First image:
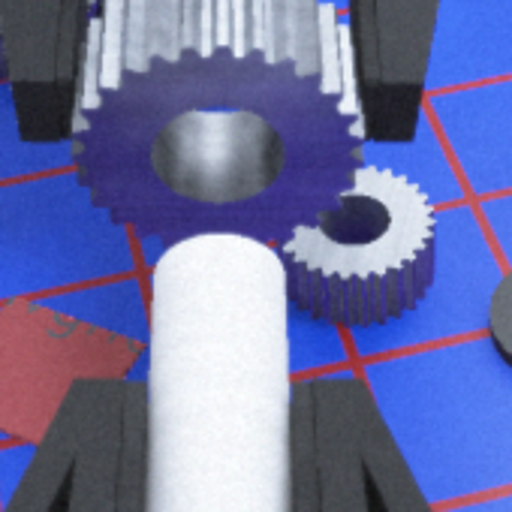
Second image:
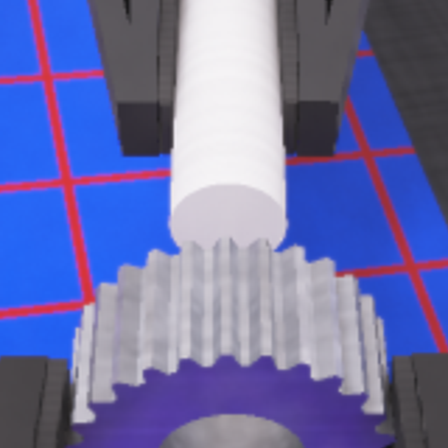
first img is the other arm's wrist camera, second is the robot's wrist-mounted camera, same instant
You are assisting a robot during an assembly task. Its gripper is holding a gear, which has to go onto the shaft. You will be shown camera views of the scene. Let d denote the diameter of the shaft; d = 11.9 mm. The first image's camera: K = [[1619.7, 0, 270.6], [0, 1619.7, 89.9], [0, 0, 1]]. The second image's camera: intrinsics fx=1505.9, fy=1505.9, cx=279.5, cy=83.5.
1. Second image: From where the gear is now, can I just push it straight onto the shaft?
Yes. It's lined up and straight, so guide it straight on.
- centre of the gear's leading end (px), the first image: (218, 156)
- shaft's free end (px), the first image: (219, 279)
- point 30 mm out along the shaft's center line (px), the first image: (220, 60)
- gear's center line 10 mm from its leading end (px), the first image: (217, 87)
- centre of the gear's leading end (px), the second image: (230, 344)
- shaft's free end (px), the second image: (228, 225)
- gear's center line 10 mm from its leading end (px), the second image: (230, 431)
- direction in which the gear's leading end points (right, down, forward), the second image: [-0.03, -0.64, 0.76]
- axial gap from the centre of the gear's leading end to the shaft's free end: 15.7 mm
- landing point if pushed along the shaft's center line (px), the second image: (229, 224)
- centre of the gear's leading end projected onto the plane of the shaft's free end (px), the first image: (217, 278)
